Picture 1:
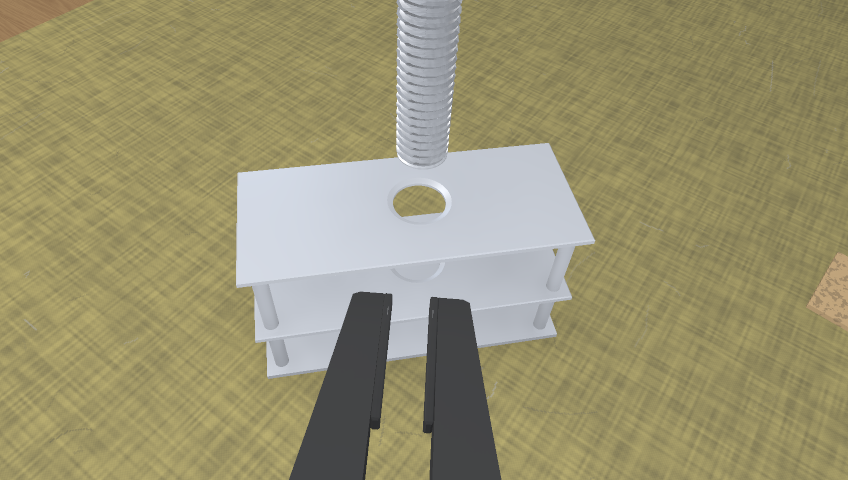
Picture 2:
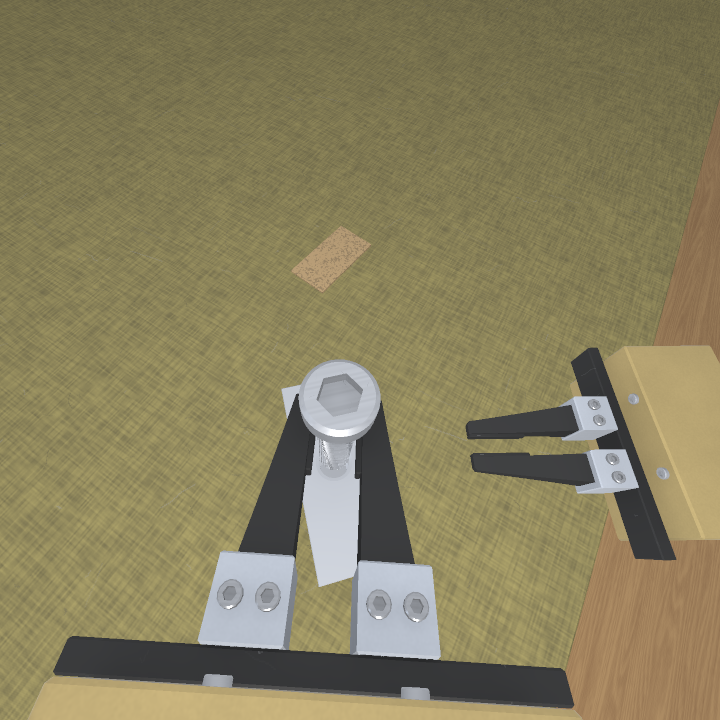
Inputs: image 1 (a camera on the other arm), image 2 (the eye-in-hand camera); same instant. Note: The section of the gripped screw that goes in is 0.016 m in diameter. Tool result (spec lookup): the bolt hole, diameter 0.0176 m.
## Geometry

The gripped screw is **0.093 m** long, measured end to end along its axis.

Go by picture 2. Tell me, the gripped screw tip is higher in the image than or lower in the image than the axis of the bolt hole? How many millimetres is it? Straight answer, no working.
0.0 mm
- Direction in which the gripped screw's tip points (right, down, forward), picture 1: [-0.04, 0.64, 0.77]
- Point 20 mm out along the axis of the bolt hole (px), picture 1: [421, 155]
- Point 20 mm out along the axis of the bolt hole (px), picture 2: [334, 455]
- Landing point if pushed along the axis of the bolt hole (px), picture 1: [419, 199]
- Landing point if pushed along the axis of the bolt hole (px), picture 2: [333, 462]
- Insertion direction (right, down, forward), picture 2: [-0.05, 0.43, 0.90]
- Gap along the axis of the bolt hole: 20.6 mm
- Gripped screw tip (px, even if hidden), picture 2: [334, 455]
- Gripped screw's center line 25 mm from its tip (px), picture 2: [335, 444]
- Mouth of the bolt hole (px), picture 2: [334, 462]
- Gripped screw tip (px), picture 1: [422, 153]
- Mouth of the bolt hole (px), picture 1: [419, 200]
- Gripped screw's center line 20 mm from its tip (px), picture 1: [424, 99]

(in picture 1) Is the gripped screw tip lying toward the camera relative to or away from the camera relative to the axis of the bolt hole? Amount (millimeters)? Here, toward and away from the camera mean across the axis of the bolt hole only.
0.2 mm away

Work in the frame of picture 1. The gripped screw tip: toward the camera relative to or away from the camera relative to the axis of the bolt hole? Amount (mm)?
0.2 mm away
